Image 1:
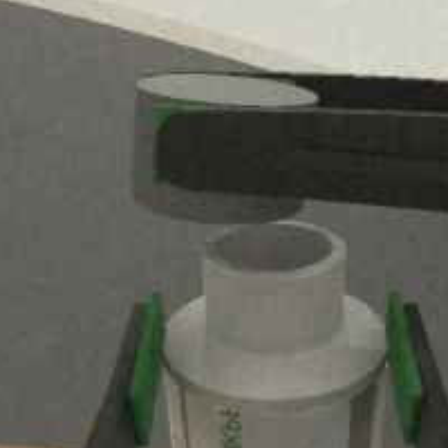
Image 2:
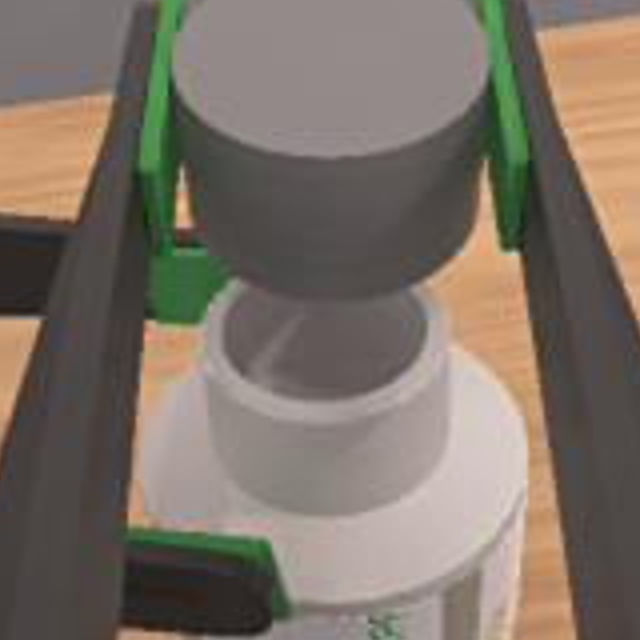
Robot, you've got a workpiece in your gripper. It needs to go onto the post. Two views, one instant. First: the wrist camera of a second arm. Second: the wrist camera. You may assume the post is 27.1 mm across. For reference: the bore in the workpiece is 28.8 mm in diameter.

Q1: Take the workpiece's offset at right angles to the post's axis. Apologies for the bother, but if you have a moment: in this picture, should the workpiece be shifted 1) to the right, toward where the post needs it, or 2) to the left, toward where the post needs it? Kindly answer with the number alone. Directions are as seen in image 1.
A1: 1

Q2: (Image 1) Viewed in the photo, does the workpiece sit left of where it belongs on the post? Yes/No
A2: Yes

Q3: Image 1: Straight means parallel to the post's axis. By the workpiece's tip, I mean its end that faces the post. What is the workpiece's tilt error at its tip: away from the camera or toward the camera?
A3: The tip is off by 2° toward the camera.

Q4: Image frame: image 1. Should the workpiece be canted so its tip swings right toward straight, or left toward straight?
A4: Right

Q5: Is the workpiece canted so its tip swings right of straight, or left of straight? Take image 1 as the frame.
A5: Left
